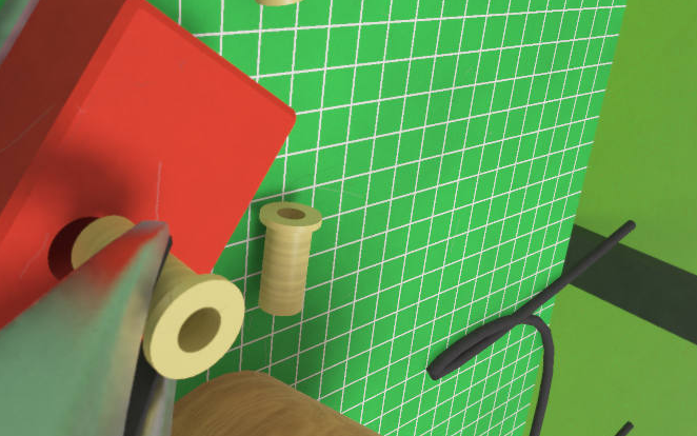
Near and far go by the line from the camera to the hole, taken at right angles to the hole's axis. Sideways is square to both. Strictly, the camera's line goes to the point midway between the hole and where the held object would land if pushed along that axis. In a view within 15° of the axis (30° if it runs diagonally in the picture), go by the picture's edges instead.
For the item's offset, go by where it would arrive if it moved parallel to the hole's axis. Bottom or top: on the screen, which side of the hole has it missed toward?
top

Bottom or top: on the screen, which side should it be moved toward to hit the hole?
bottom

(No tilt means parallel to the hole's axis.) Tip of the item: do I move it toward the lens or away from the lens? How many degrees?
Away from the lens, 3.6°
